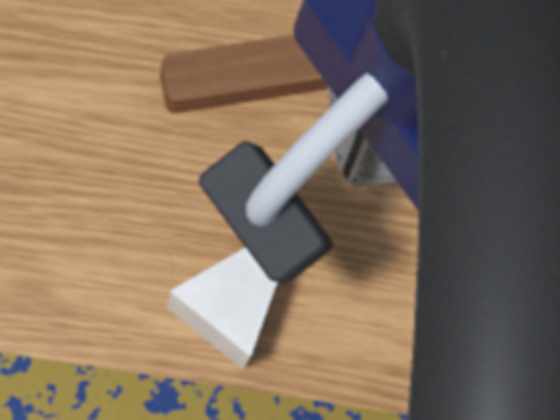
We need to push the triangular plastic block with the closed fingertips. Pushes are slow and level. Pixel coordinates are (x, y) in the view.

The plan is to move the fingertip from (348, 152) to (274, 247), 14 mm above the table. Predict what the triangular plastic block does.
It slides along with almost no turn.
